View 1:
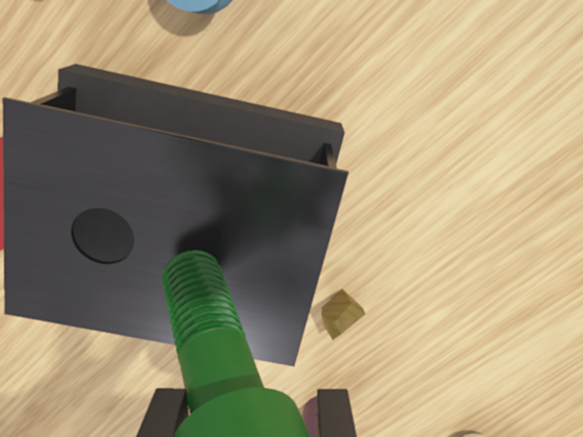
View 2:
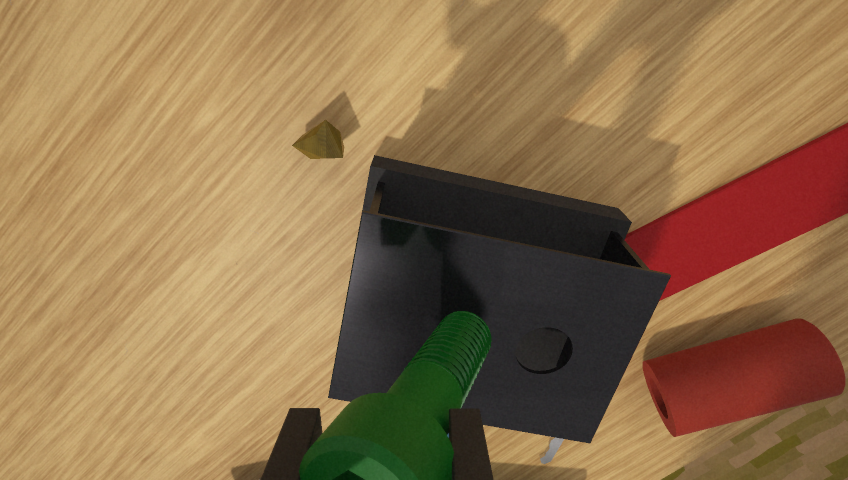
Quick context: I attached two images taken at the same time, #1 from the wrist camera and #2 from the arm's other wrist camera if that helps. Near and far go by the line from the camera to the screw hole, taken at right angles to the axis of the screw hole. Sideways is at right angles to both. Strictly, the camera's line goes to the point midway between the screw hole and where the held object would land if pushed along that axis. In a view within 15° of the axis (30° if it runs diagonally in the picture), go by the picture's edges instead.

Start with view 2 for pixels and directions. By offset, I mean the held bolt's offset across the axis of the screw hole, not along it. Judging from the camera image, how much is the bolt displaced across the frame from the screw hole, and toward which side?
26.4 mm toward the left
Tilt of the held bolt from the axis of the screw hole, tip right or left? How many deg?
17° right
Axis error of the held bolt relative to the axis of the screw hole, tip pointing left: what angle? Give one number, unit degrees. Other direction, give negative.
-17
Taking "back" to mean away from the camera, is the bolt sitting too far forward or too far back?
too far forward
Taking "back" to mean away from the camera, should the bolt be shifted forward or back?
back
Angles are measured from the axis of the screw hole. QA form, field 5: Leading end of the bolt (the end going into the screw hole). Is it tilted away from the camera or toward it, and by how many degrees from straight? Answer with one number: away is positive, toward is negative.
13°
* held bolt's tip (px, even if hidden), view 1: [191, 273]
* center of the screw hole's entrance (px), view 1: [102, 236]
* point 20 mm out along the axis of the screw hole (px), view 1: [79, 265]
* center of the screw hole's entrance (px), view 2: [544, 351]
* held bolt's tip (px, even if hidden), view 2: [465, 335]
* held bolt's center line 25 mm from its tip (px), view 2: [443, 370]
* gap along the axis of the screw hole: 0.55 cm
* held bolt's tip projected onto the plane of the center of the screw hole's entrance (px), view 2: [464, 326]
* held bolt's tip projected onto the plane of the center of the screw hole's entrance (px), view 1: [194, 265]
